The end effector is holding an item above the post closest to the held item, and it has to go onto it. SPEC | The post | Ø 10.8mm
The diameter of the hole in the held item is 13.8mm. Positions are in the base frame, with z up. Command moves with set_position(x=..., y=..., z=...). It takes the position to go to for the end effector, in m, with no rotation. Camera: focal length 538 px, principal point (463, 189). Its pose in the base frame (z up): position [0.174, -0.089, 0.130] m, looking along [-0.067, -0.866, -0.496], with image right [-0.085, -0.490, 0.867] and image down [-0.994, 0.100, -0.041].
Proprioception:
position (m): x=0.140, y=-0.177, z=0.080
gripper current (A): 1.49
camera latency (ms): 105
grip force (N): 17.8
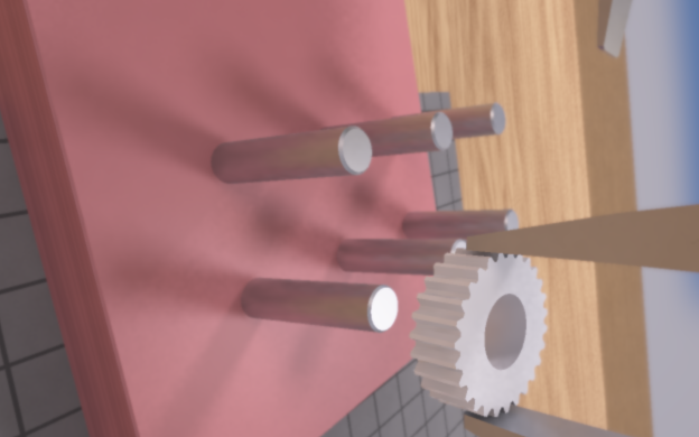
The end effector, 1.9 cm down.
set_position(x=0.140, y=-0.177, z=0.061)

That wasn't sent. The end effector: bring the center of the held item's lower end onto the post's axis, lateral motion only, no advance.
set_position(x=0.139, y=-0.184, z=0.080)
